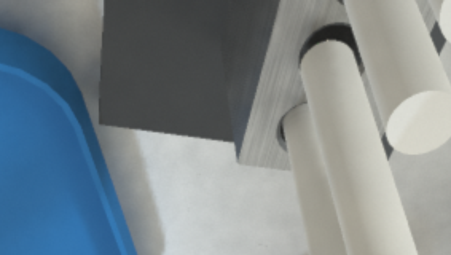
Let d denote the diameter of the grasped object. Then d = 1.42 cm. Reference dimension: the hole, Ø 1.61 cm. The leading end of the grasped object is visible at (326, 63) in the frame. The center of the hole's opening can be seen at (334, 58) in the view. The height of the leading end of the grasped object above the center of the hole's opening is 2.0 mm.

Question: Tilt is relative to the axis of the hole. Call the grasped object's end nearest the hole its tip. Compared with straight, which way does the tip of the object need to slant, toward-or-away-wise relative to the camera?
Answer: Away from the camera
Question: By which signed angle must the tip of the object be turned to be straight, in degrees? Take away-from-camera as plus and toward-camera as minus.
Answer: +4°
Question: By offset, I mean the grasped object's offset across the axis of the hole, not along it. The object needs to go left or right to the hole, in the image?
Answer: Right
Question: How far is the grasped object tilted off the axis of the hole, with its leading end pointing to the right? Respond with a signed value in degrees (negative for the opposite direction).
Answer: -1
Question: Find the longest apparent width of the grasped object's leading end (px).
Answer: 51
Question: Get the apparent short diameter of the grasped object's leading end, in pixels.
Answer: 41
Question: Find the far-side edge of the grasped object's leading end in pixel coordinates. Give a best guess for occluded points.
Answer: (332, 83)
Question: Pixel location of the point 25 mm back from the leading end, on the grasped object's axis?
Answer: (346, 132)
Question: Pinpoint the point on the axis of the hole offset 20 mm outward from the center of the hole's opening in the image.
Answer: (348, 107)
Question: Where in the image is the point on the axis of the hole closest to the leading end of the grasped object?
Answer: (335, 62)
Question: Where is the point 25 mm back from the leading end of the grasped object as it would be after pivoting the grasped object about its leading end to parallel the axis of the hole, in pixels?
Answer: (343, 127)
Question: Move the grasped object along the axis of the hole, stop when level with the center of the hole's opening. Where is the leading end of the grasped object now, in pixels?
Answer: (325, 58)
